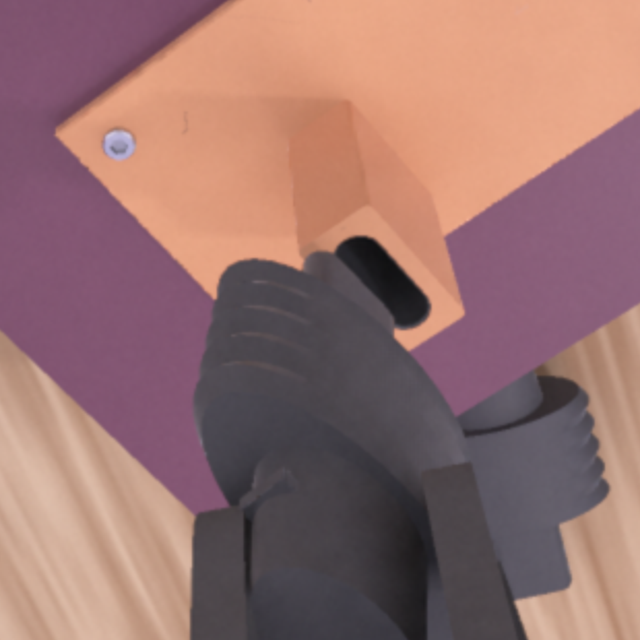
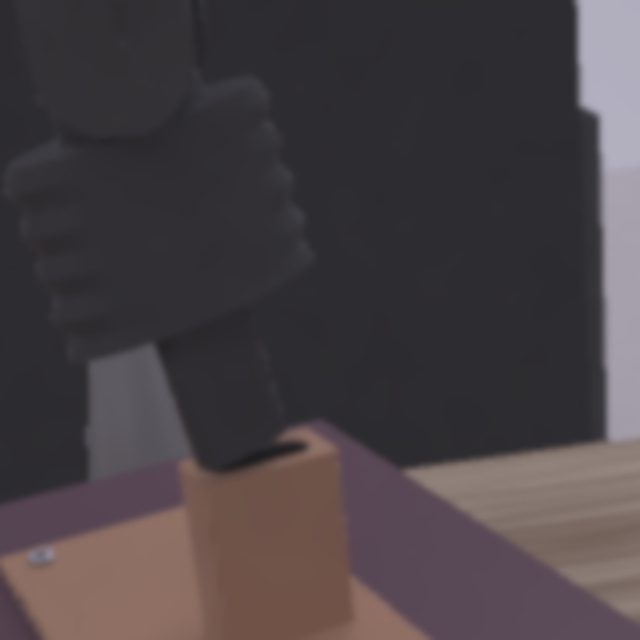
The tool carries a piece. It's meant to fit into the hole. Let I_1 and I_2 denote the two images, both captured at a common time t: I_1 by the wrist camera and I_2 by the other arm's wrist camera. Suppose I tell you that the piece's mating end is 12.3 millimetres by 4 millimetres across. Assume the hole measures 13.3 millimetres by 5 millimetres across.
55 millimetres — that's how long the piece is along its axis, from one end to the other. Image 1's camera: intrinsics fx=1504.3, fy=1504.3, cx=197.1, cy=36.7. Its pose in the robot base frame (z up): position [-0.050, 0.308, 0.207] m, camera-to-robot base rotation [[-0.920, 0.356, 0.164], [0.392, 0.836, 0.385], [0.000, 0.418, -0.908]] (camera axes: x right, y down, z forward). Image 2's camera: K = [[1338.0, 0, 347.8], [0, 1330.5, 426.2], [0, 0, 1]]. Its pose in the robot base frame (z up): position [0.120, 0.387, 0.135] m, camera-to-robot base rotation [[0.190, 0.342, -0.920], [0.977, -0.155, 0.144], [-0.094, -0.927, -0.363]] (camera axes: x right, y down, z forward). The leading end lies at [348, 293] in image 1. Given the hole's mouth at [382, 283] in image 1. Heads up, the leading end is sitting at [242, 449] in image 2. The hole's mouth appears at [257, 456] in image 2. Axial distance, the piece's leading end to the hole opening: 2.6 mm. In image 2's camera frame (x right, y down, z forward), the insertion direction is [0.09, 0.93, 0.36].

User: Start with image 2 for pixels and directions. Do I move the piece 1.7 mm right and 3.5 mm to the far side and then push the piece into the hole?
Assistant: No. Swing the piece's back end 10° right and 3° to the far side, pivoting on its leading end. Twist it 5° clockwise, as seen from its back end. Then make that move, and guide it straight in.
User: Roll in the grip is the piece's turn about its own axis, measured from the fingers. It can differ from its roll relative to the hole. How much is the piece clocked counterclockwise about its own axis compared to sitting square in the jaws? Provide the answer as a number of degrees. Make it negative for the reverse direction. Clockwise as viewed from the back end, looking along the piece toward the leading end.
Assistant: +30
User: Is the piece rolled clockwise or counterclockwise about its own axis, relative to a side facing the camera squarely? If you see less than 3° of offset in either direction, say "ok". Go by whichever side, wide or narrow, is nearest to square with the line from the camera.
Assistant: Counterclockwise
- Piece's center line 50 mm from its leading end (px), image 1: [339, 600]
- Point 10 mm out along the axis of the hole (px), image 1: [393, 339]
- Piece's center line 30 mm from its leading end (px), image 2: [166, 216]
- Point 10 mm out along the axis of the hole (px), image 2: [247, 380]
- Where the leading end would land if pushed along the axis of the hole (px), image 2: [245, 468]
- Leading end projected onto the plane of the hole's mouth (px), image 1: [346, 279]
